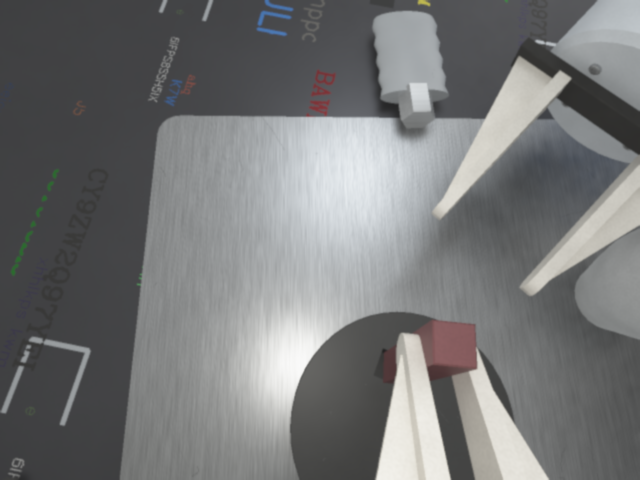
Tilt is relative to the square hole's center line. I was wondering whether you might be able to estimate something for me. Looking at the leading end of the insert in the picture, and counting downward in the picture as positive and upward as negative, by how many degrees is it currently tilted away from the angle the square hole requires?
+6°
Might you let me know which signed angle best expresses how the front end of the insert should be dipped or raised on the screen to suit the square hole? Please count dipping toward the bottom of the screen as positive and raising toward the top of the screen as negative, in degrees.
-6°
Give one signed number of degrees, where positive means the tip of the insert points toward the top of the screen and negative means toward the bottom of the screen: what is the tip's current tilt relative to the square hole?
-6
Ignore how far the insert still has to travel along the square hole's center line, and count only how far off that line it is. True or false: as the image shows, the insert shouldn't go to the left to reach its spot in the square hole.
True
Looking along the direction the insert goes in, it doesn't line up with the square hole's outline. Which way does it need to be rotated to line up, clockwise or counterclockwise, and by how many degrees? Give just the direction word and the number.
clockwise 17
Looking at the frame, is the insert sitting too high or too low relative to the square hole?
Too low
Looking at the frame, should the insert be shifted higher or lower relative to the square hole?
Higher
